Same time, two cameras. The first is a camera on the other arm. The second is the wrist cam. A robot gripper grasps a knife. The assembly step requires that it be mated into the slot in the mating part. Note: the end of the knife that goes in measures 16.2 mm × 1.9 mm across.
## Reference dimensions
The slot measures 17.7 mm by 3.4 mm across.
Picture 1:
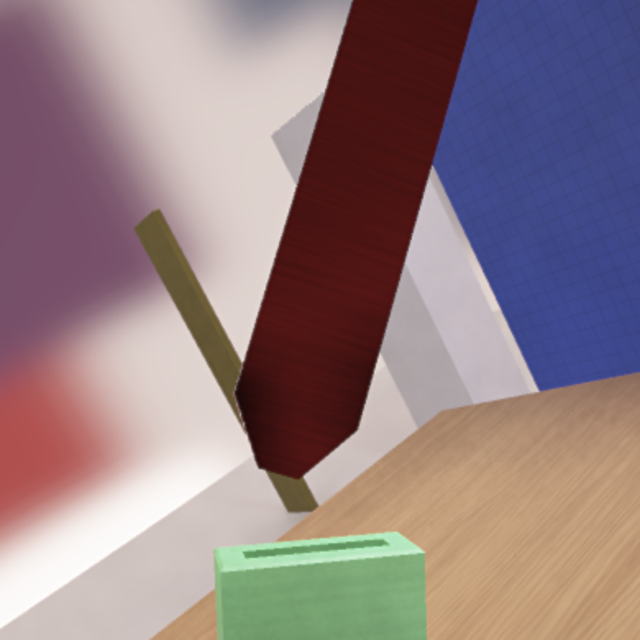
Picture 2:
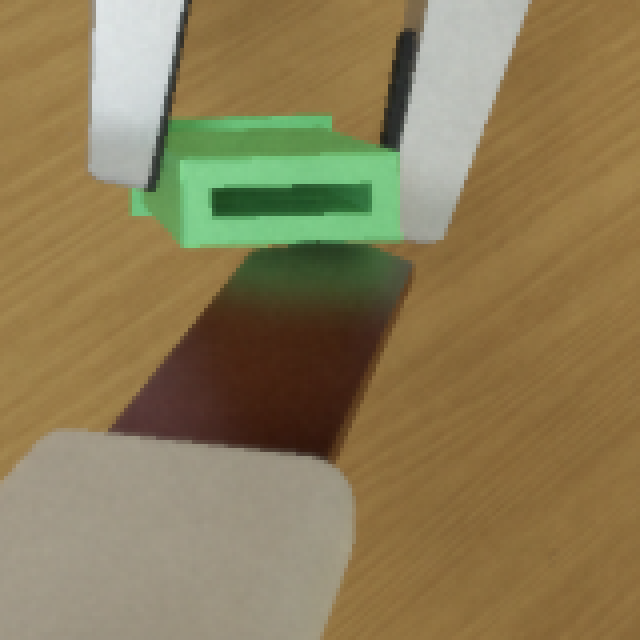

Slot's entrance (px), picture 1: (316, 548)
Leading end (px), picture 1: (277, 474)
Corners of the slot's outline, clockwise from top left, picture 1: (242, 551), (382, 538), (391, 545), (245, 558)
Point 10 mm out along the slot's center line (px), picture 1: (314, 466)
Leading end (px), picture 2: (342, 247)
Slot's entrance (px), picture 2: (291, 200)
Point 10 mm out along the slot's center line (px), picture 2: (308, 210)
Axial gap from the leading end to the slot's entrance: 8.6 mm
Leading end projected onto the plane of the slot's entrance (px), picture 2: (326, 237)
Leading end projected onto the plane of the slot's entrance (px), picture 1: (280, 542)
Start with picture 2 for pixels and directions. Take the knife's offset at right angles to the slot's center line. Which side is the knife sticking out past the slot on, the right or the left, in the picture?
right
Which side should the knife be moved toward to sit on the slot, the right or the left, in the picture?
left
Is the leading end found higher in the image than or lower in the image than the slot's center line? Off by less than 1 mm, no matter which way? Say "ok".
Lower
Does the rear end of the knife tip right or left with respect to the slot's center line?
Left
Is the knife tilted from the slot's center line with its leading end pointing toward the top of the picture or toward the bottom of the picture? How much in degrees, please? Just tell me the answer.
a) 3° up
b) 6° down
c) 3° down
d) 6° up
d
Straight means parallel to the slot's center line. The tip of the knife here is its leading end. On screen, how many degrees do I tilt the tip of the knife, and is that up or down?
6°, down
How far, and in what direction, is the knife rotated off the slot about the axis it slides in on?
3 degrees clockwise
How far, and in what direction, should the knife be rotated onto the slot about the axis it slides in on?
3 degrees counterclockwise
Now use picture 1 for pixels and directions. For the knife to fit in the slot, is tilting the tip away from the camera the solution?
Yes
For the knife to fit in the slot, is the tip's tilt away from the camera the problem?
No
